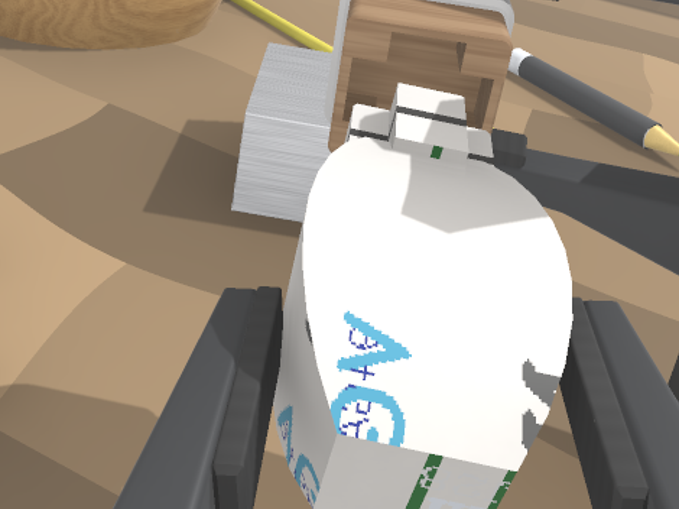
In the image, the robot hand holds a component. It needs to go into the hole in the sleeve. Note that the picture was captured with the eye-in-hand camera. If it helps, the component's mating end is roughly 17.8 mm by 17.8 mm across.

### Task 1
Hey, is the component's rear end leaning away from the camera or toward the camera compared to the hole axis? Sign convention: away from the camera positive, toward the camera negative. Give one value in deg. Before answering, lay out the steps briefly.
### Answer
Tip at (414,140)
30 mm back along its center line: (412,333)
If it were straight, that would be at (418,307)
The difference has a component of 27.6 px away from the camera
At about 7.93 px/mm, that's 27.6 / 7.93 = 3.5 mm
Its rear end leans asin(3.5 / 30) = 7° that way, so its tip points toward the camera
Answer: 7
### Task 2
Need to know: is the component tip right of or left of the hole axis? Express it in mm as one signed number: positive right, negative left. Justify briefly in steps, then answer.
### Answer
Tip at (414,140), hole at (416,100)
Gap along the axis ≈ 7.8 mm
Pushed straight in, it lands at (413,111)
Its miss has a component of 3.2 px left
Scale that way ≈ 7.21 px/mm
Offset = 3.2 / 7.21 = 0.4 mm
Answer: -0.4
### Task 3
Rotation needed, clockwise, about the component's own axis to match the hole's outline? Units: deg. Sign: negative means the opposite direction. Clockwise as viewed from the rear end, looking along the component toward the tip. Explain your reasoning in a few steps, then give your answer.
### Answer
Across its tip, its midline runs from (351,127) to (477,154)
Matched to the hole, that would run from (350,130) to (478,151)
So it's rolled about 4° clockwise
Answer: -4
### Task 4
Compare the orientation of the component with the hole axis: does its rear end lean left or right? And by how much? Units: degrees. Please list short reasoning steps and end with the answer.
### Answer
Tip at (414,140)
30 mm back along its center line: (412,333)
If it were straight, that would be at (418,307)
The difference has a component of 6.8 px left
At about 10.4 px/mm, that's 6.8 / 10.4 = 0.7 mm
Its rear end leans asin(0.7 / 30) = 1° that way, so its tip points right
Answer: 1° left
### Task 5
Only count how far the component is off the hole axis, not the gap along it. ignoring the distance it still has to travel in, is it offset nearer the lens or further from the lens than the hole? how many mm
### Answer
further from the lens, 1.7 mm
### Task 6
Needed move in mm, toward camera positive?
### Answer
1.7 mm
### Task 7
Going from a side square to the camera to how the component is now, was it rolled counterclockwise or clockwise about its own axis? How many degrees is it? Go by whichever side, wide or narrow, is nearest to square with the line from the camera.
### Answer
13° clockwise
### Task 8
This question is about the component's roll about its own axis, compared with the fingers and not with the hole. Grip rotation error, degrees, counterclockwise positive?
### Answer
-12°
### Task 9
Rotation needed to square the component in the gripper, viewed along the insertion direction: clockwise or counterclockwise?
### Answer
Counterclockwise
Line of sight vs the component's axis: 38°
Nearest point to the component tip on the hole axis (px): (417,129)
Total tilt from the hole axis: 7°
